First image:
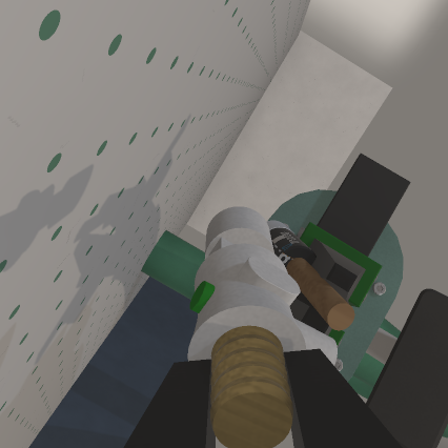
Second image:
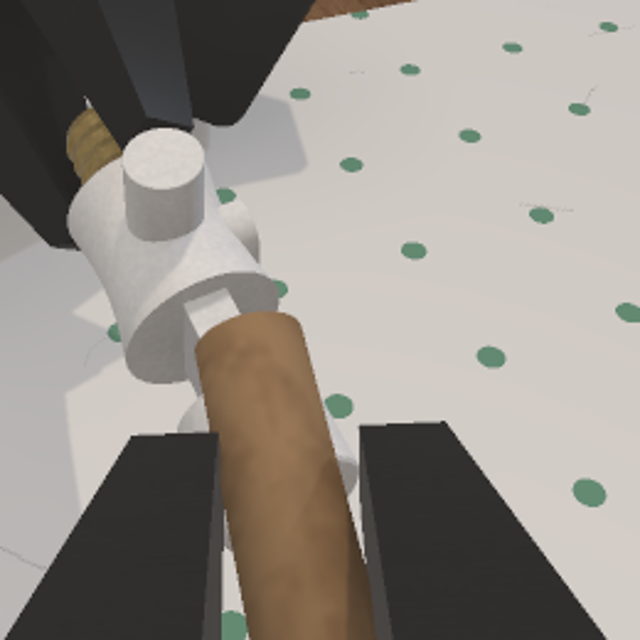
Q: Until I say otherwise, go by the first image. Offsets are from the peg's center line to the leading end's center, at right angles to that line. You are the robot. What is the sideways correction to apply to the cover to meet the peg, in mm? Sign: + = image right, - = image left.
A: +27.2 mm
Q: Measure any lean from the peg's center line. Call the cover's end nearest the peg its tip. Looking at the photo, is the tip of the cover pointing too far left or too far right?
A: It's pointing too far right.
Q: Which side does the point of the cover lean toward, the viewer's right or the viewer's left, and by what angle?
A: The viewer's right, 10°
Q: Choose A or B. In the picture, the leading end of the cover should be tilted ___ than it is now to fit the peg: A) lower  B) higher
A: A
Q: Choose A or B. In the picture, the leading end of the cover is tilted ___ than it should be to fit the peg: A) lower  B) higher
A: B
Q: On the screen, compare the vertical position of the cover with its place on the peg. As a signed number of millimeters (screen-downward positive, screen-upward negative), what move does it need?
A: +24.6 mm
